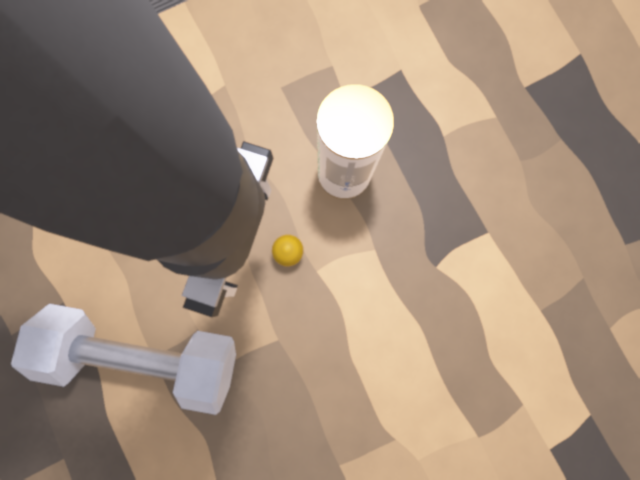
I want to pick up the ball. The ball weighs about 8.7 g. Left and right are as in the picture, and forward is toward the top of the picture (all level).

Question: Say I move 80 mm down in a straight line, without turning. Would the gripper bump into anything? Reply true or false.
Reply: false
